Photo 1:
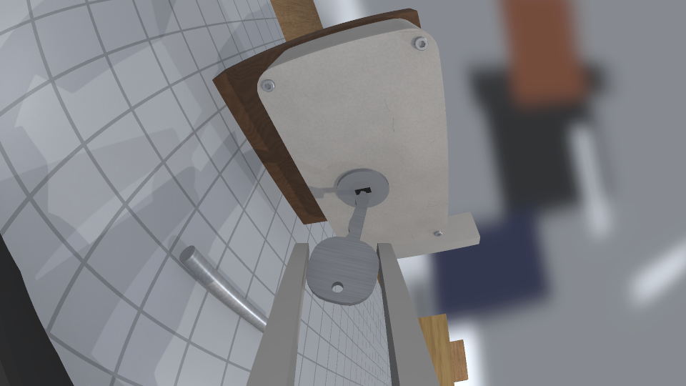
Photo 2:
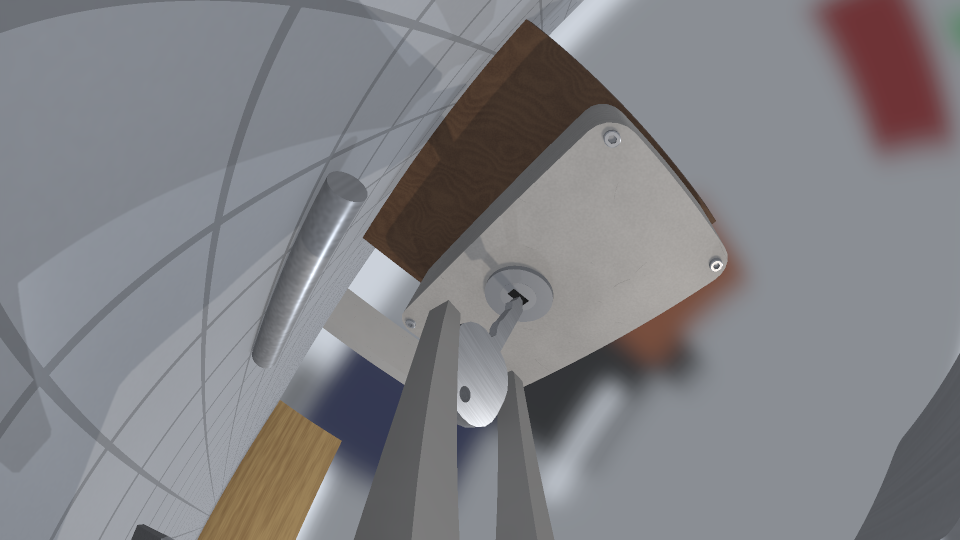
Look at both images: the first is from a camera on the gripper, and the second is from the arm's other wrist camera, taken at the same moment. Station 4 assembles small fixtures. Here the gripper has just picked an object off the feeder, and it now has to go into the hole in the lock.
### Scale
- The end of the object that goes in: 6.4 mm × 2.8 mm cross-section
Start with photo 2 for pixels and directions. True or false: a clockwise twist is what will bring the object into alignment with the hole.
False
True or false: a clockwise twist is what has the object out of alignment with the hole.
True
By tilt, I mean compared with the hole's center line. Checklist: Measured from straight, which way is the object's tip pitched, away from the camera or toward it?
The tip is pitched 7° away from the camera.
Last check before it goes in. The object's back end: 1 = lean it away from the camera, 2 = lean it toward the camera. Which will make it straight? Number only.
1
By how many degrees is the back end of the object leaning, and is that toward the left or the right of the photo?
10°, toward the left.
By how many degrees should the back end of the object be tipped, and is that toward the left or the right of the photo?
10°, toward the right.
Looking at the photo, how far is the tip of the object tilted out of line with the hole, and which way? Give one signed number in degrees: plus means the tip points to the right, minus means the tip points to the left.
10°
